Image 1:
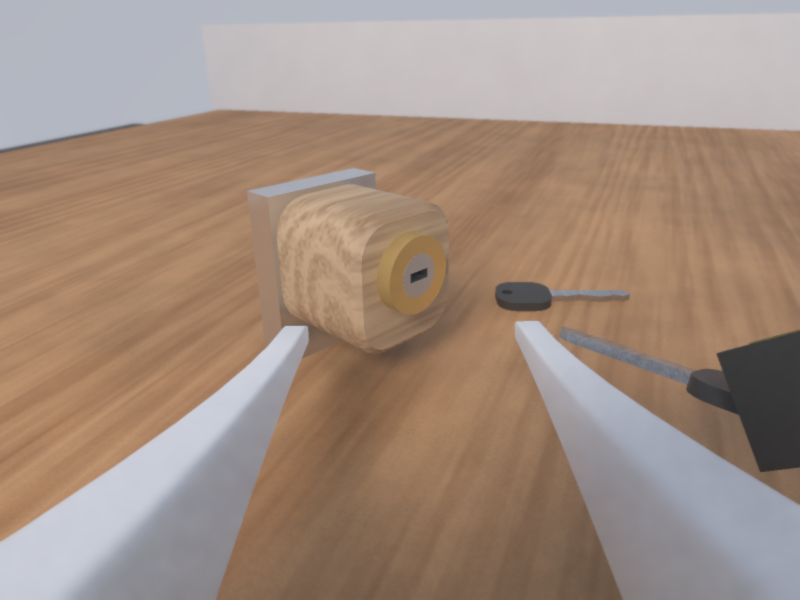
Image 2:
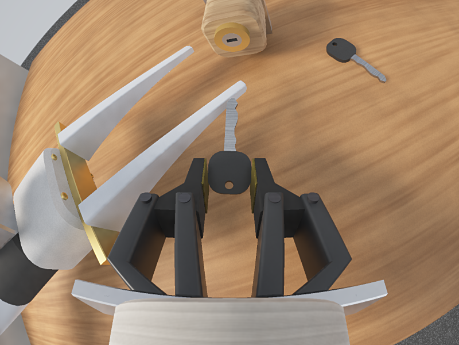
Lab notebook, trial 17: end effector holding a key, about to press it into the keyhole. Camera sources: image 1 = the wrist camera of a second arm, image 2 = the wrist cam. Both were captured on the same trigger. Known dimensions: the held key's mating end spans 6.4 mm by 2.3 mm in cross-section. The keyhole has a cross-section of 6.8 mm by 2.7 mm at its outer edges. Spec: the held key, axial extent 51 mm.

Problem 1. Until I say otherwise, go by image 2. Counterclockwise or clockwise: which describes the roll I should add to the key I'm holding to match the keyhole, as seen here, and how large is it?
Counterclockwise, 18°.
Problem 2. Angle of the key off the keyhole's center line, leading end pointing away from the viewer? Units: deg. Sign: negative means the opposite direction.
0
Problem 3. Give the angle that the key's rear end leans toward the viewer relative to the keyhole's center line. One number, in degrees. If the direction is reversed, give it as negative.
0
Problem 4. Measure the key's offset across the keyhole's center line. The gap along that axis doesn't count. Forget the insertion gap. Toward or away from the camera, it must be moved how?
Toward the camera
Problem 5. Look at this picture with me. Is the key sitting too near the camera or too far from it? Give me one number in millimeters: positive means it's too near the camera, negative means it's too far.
-1.9 mm
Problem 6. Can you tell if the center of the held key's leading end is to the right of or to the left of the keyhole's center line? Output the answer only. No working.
Right
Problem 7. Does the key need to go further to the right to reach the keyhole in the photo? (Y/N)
N
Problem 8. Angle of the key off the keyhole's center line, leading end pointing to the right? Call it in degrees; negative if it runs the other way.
-1
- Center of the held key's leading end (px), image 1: [562, 331]
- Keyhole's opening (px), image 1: [418, 275]
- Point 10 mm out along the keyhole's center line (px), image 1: [446, 285]
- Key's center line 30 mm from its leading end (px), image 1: [695, 378]
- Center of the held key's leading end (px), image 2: [232, 99]
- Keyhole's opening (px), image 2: [231, 40]
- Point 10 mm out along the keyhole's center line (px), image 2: [231, 51]
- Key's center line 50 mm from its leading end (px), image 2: [228, 192]
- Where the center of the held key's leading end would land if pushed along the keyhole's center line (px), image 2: [236, 42]
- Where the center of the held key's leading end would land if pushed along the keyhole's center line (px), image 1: [423, 282]
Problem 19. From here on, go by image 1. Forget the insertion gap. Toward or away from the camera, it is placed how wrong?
Too far away from the camera
